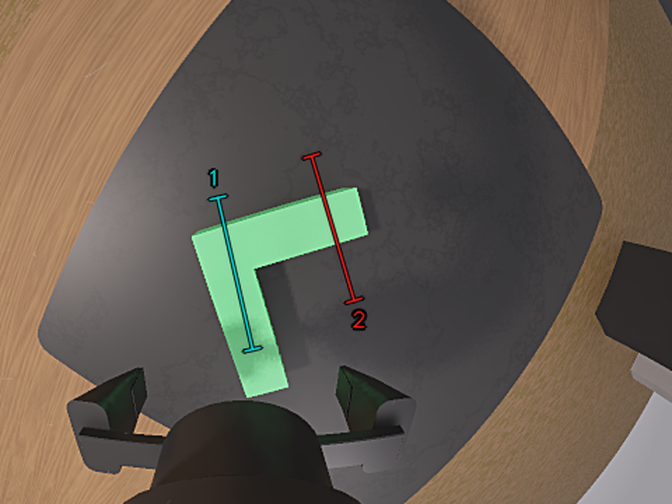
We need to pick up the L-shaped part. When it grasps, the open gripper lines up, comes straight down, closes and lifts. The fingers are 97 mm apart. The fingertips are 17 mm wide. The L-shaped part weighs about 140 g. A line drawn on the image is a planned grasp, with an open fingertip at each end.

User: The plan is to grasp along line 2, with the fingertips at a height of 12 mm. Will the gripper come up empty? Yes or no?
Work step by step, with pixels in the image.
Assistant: Open fingertips: (311, 156) and (354, 300)
Way in: clear.
The fingers overlap it by 19 mm from their tips.
Width at the pads: 29 mm
Once gripped, the pads press on it about 5° from head-on.
Weight: about 140 g
Center of mass: (265, 277), 56 mm horizontally from the middle of where it's gripped
The pads can hold that.
Answer: No
